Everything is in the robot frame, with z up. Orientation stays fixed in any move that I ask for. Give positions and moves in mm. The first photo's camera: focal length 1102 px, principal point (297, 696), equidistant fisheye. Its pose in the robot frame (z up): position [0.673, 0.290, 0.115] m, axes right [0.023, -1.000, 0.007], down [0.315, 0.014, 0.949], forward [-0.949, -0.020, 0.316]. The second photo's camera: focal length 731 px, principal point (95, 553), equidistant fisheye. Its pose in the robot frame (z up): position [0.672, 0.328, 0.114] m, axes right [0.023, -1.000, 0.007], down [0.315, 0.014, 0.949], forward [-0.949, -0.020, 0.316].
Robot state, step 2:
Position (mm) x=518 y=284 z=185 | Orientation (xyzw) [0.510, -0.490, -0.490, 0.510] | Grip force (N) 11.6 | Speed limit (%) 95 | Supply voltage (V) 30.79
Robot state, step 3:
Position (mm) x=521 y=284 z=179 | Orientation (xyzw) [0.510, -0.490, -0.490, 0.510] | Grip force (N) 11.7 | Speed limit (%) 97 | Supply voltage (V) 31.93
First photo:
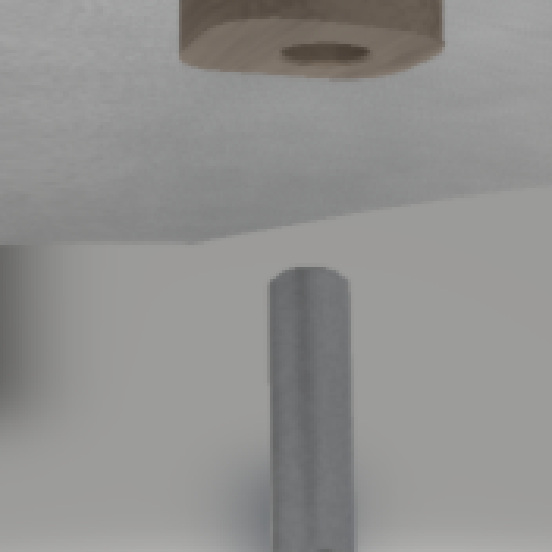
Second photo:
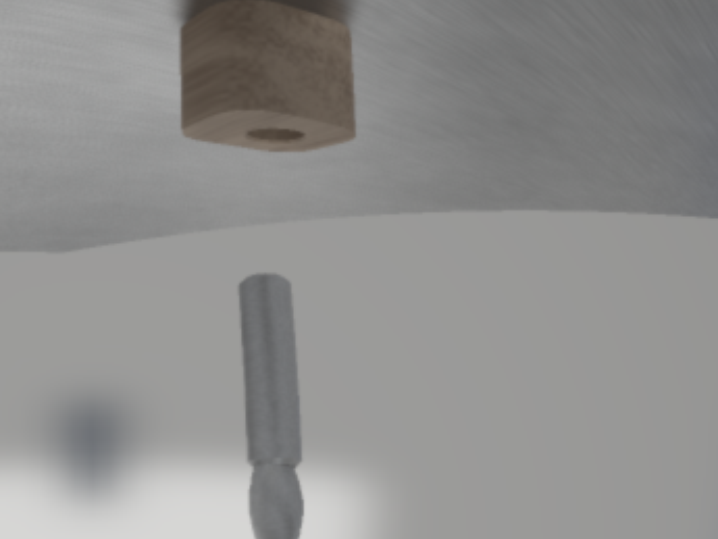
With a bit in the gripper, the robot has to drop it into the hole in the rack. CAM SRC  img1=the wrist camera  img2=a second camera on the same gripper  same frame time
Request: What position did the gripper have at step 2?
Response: x=518 y=284 z=185
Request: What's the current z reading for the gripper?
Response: 179
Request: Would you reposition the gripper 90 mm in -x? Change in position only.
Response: x=-90 y=0 z=0
